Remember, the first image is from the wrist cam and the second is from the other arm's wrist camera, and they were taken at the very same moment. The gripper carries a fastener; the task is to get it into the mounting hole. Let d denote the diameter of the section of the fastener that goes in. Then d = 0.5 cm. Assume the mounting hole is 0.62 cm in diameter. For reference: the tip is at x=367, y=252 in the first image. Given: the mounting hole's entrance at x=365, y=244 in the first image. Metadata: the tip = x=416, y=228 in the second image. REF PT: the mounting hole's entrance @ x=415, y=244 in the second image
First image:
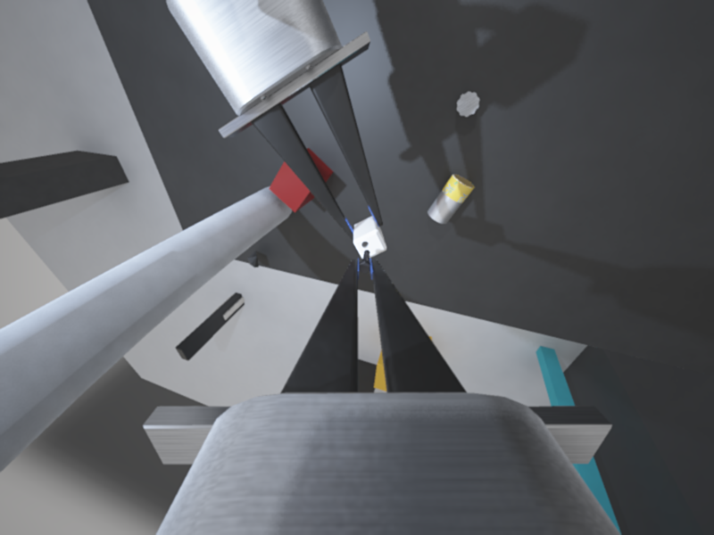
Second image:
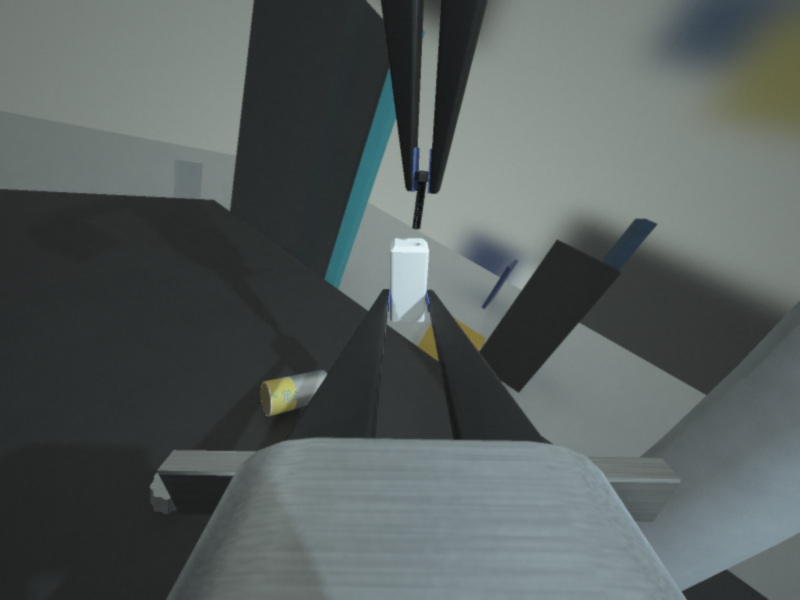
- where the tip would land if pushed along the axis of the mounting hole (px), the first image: x=366, y=248
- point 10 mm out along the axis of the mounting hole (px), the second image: x=415, y=226
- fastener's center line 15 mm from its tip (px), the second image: x=419, y=200
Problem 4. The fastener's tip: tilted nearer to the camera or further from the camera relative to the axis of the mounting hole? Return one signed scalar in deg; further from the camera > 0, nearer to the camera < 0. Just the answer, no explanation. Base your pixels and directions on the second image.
2.4
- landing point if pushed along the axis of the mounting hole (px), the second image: x=415, y=242
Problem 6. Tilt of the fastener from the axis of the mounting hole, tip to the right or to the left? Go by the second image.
left
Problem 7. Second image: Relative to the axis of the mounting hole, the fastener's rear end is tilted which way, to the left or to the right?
right
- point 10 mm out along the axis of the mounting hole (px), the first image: x=365, y=249
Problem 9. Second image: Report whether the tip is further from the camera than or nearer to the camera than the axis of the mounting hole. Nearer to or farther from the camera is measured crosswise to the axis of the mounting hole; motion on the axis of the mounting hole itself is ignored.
further
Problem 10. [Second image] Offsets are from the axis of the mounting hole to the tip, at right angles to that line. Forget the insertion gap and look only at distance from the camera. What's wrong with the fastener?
Too far from the camera.
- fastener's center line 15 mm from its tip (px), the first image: x=365, y=259
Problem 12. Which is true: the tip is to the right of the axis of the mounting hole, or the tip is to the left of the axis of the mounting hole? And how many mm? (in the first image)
0.8 mm right
